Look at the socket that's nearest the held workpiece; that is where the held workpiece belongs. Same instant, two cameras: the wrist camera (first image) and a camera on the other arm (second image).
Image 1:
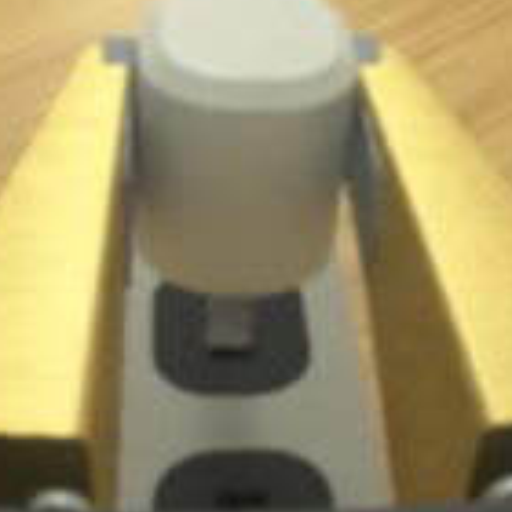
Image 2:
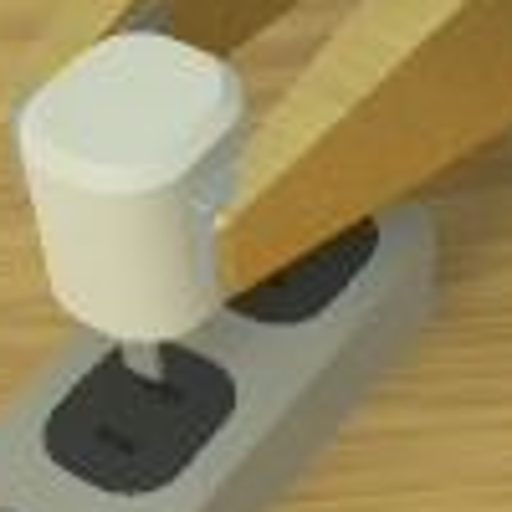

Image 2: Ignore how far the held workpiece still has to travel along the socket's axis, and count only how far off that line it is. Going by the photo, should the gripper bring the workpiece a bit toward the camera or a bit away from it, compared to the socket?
A bit toward the camera, 4.9 mm.
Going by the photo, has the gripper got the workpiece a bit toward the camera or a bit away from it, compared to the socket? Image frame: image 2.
A bit away from the camera, 4.9 mm.
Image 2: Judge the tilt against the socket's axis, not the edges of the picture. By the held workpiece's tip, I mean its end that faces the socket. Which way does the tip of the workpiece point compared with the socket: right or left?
Right
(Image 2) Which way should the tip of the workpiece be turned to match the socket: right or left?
Left
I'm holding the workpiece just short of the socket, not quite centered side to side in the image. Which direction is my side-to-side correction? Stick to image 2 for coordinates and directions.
Leftward.
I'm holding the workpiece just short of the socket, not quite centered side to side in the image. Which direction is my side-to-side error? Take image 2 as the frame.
Rightward.
